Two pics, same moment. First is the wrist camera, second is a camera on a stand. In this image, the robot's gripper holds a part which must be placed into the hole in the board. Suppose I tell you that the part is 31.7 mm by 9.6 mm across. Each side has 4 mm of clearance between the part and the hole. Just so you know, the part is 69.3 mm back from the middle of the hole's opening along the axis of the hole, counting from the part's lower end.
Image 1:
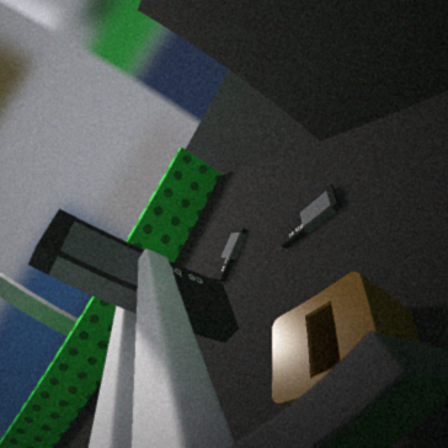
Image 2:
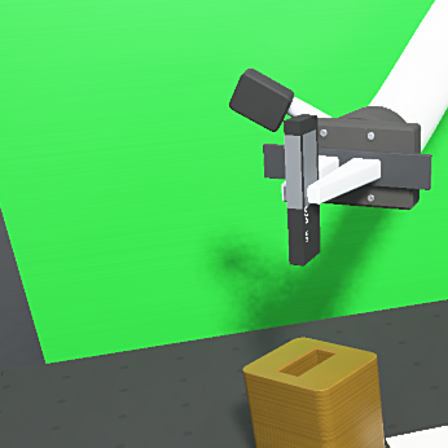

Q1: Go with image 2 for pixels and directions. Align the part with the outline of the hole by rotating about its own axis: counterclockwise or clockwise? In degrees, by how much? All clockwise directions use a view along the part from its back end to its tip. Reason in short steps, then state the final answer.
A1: Across its tip, its midline runs from (297, 257) to (312, 259)
Matched to the hole, that would run from (299, 257) to (311, 259)
So it's rolled about 21° counterclockwise
Answer: 21 degrees clockwise

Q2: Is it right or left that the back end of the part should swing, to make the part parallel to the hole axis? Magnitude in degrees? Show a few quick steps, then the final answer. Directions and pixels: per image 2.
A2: Tip at (305, 258)
50 mm back along its center line: (302, 176)
If it were straight, that would be at (295, 177)
The difference has a component of 7.5 px right
At about 1.69 px/mm, that's 7.5 / 1.69 = 4.4 mm
Its back end leans asin(4.4 / 50) = 5° that way, so its tip points left
Answer: 5 degrees left

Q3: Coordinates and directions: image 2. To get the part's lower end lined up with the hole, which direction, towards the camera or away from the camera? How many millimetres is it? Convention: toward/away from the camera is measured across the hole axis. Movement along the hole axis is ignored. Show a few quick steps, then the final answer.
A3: Image 2: tip at (305, 258), hole at (307, 360)
Image 1: tip at (224, 311), hole at (322, 338)
Let g be the gap along the axis, d the offset away from image 2's camera, and s the offset to the right in image 2
s ≈ 7.0 mm
In image 2 it looks 63.3 mm out along the axis: 0.91 g + 0.41 d = 63.3
In image 1 it looks 44.7 mm out along the axis: 0.64 g - 0.76 d + 0.07 s = 44.7
Solving: g = 69.4 mm, d = 0.3 mm
Answer: 0.3 mm towards

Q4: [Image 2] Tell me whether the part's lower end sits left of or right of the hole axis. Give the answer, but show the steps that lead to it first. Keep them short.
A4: Tip at (305, 258), hole at (307, 360)
Gap along the axis ≈ 69.3 mm
Pushed straight in, it lands at (317, 359)
Its miss has a component of 10.8 px right
Scale that way ≈ 1.53 px/mm
Offset = 10.8 / 1.53 = 7.1 mm
Answer: right

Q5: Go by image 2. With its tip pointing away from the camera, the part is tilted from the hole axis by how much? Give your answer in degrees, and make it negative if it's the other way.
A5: -1
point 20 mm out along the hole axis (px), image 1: (300, 329)
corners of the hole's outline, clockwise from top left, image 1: (306, 316), (329, 303), (339, 363), (312, 375)
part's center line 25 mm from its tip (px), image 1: (177, 294)
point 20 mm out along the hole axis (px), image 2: (303, 333)
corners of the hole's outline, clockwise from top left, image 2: (277, 370), (315, 347), (336, 352), (297, 375)
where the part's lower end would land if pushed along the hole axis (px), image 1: (315, 349)
